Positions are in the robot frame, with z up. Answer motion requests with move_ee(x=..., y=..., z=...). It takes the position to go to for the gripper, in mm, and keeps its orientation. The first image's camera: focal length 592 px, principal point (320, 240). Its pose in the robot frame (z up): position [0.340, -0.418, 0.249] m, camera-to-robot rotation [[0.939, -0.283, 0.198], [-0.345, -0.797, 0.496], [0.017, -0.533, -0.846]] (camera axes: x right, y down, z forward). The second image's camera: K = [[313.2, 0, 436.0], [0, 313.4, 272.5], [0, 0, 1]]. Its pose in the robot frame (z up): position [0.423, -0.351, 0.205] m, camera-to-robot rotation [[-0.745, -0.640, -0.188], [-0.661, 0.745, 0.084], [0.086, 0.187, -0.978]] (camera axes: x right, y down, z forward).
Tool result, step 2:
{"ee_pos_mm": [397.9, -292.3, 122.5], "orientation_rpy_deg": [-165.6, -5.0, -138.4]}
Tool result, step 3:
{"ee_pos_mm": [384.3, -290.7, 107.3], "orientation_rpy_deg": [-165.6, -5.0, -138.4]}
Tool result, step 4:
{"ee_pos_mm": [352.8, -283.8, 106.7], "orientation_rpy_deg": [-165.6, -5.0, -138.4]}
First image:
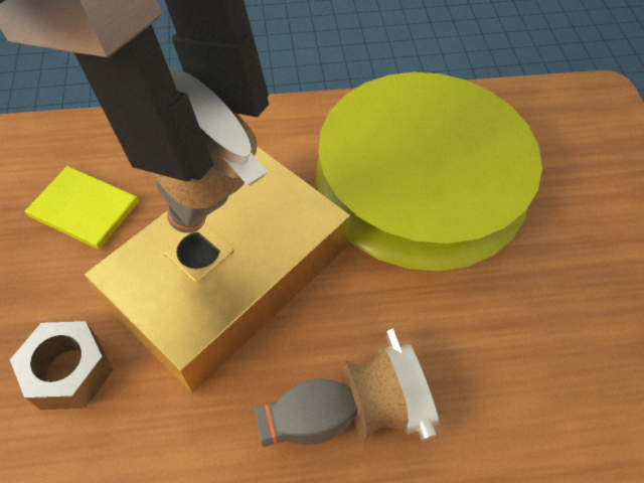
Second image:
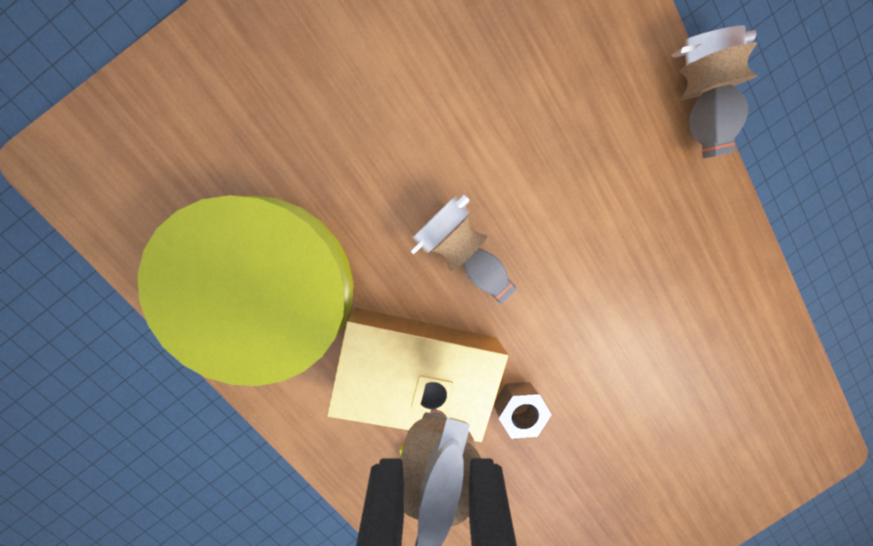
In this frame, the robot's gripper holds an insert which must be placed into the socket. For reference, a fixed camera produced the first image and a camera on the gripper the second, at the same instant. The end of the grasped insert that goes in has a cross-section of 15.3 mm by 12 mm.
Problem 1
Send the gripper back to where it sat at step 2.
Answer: move_ee(x=397.9, y=-292.3, z=122.5)
